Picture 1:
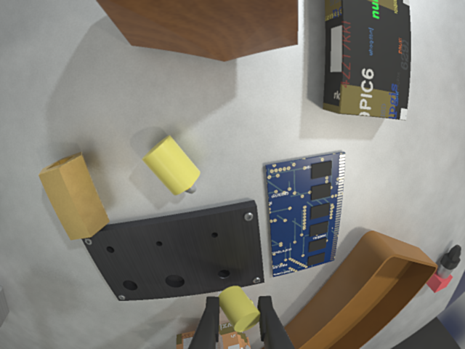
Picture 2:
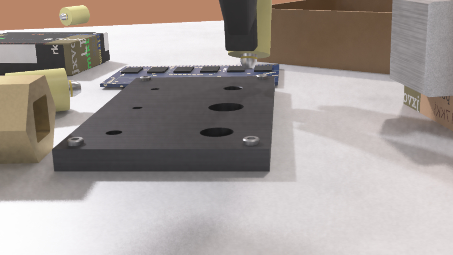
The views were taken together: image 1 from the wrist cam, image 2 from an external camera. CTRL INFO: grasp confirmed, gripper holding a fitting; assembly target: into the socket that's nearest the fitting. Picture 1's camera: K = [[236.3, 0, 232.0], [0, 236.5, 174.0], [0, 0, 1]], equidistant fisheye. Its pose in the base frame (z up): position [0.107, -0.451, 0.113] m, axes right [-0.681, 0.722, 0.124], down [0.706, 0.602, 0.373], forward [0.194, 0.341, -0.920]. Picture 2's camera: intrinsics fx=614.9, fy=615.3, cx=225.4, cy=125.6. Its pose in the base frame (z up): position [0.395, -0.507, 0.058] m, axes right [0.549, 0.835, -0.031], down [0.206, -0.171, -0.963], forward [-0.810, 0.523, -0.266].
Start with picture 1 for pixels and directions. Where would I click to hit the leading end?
(225, 290)
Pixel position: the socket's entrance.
(224, 274)
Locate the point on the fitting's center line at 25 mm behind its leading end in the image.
(244, 317)
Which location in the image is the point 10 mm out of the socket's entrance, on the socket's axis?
(225, 285)
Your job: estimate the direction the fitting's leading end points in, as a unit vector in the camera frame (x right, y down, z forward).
[-0.45, -0.32, 0.83]
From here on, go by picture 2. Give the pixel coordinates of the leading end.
(248, 68)
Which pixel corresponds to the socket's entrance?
(233, 88)
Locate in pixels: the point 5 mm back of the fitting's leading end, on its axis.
(248, 56)
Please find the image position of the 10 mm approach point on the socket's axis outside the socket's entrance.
(232, 64)
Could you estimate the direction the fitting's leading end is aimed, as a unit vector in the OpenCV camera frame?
[-0.04, 1.00, -0.07]
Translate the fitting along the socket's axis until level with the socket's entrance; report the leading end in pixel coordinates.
(248, 88)
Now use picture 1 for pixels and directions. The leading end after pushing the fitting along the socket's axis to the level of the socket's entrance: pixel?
(224, 280)
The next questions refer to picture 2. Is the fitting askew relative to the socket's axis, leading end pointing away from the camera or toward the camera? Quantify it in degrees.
Toward, 19°
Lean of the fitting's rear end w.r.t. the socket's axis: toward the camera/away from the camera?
Away
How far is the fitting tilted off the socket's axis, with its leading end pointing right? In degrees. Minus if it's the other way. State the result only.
-3
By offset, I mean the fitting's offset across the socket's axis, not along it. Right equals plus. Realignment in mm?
-7 mm
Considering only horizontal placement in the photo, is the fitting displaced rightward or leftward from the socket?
It's displaced rightward.
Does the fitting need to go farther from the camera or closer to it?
Farther from the camera, by 1 mm.
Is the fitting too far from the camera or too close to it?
Too close to the camera, by 1 mm.
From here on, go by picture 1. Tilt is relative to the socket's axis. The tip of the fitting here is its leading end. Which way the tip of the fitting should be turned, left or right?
It should be turned to the right.
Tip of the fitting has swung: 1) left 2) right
1
